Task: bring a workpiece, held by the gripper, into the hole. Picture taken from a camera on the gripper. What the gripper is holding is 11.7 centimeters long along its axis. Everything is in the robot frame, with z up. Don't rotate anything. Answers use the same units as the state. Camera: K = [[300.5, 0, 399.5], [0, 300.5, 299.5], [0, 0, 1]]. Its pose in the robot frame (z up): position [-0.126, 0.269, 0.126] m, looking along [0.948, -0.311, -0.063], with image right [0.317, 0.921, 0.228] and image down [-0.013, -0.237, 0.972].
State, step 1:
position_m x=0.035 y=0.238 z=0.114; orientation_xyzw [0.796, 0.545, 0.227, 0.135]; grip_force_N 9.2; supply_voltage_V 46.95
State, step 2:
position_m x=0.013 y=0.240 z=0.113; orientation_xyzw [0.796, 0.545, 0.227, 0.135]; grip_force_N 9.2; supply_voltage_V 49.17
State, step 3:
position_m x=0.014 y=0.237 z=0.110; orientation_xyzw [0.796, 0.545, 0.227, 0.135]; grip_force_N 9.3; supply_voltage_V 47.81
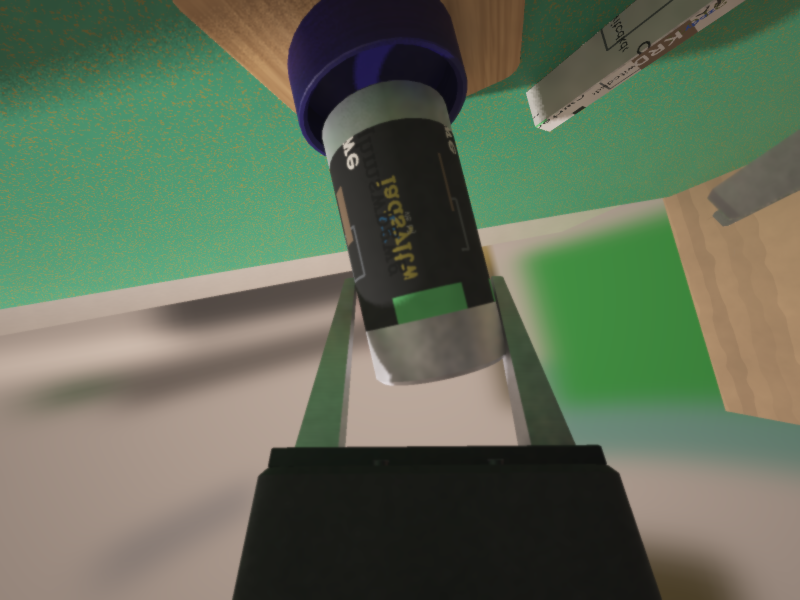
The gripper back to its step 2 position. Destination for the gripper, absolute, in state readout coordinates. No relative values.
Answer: x=0.013 y=0.240 z=0.113
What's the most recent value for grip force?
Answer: 9.3 N
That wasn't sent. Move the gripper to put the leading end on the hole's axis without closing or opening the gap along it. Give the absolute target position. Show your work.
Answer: Now at x=0.014 y=0.237 z=0.110
Move by x=-0.004 y=0.002 z=0.000
x: 0.014 - 0.004 = 0.010
y: 0.237 + 0.002 = 0.239
z: 0.110 + 0.000 = 0.110
Final answer: x=0.010 y=0.239 z=0.110
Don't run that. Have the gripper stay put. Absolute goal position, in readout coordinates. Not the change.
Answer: x=0.014 y=0.237 z=0.110
